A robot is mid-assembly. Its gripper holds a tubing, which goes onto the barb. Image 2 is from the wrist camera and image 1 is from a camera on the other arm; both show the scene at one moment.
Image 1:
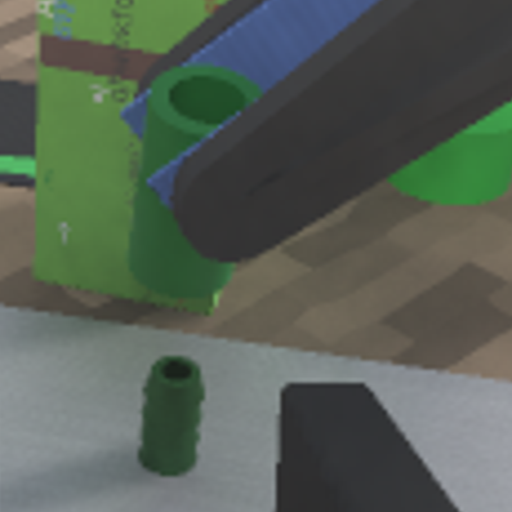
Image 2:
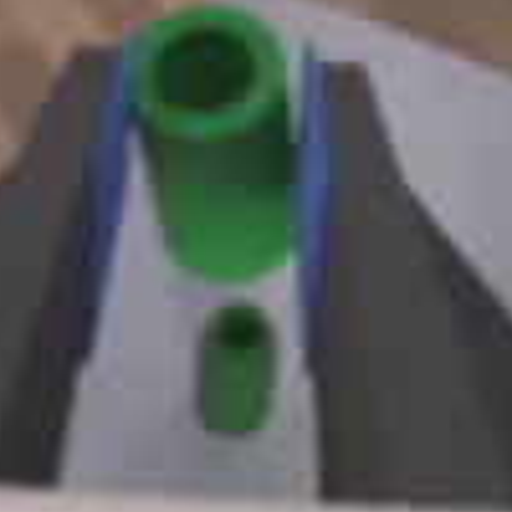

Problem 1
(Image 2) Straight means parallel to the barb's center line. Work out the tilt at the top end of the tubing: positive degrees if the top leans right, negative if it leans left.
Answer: -8°
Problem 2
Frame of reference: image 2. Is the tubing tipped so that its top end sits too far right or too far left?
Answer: left
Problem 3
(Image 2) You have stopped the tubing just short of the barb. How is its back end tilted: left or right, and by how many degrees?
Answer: Left, 8°
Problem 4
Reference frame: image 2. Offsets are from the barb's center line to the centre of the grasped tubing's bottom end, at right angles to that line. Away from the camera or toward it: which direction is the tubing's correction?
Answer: Toward the camera.
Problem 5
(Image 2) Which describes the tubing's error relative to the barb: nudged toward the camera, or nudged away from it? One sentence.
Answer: It's nudged away from the camera.
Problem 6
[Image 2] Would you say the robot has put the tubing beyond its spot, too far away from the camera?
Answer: Yes
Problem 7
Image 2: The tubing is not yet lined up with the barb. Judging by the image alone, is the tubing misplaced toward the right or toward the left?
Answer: Toward the left
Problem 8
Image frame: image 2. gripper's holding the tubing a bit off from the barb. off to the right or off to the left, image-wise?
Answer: to the left
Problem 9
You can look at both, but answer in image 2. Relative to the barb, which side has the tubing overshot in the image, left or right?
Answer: Left
